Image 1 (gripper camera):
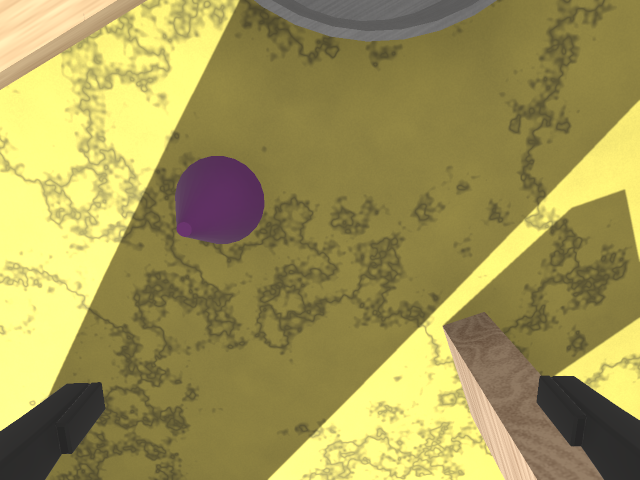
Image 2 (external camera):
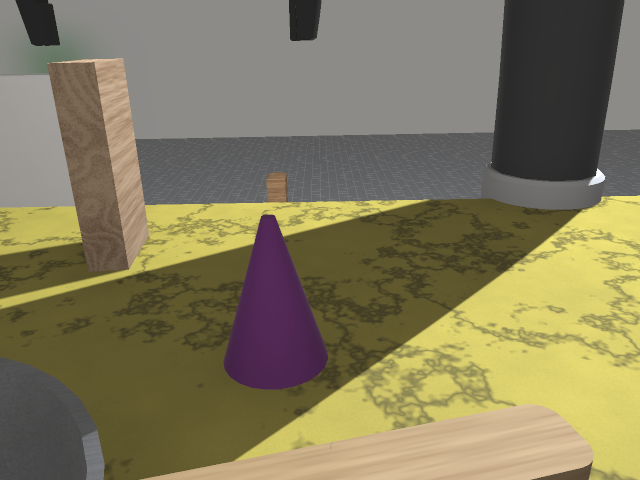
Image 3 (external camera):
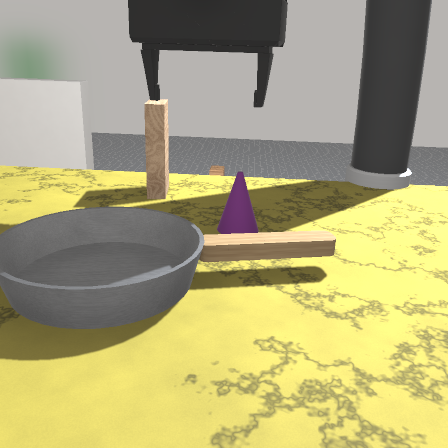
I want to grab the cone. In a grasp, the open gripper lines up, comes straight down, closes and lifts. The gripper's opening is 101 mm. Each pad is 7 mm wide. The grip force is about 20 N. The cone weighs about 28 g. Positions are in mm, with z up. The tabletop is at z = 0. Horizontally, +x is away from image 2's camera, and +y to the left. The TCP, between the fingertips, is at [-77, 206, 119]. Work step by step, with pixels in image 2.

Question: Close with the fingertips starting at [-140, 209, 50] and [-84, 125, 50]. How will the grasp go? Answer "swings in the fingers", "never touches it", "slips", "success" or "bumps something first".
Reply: Open fingertips: [131, 275] and [377, 215]
Their height above the table: 50 mm
Way in: clear.
The fingers overlap it by 10 mm from their tips.
Width at the pads: 10 mm
Once gripped, the pads press on it about 15° from head-on.
Weight: about 28 g
Center of mass: [274, 320], 0 mm horizontally from the middle of where it's gripped
The pads can hold that.
Answer: success
